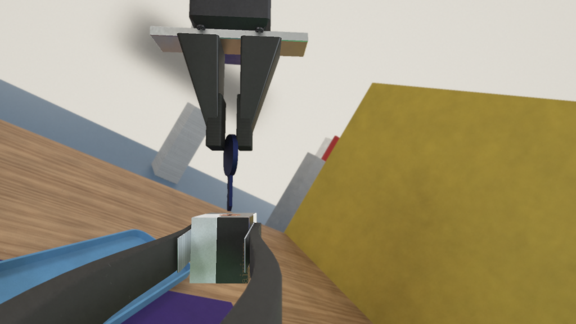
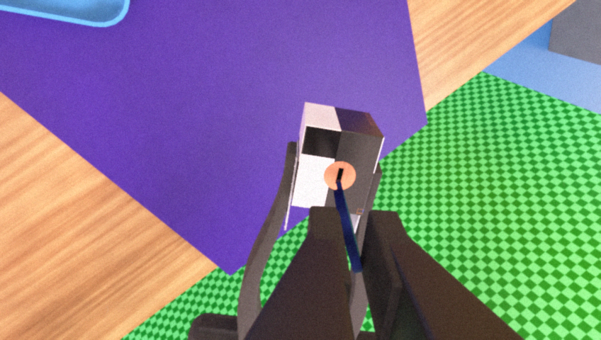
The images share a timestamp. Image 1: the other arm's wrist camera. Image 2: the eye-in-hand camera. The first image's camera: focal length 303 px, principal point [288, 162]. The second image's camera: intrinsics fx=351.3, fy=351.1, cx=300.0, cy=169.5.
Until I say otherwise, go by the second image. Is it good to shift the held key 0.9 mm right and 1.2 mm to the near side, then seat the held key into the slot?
Not yet. Twist the held key 26° clockwise, as seen from its back end. Then make that move, and slide it straight in.

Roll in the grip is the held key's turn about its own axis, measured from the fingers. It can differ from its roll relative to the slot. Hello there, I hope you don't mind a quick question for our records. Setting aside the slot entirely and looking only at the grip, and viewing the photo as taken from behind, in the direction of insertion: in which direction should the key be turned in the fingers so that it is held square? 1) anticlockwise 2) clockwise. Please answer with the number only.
2

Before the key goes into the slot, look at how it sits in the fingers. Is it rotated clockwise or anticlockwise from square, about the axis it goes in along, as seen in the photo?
It's rotated anticlockwise from square.
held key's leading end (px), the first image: [229, 211]
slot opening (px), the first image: [230, 215]
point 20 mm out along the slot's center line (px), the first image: [230, 181]
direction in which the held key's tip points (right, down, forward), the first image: [0.00, 1.00, -0.10]
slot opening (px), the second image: [339, 176]
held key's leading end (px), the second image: [338, 181]
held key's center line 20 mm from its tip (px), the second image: [343, 207]
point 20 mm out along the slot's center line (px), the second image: [344, 200]
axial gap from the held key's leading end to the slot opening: 2.4 mm
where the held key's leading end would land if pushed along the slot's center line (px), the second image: [338, 179]
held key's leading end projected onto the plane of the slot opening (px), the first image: [229, 215]
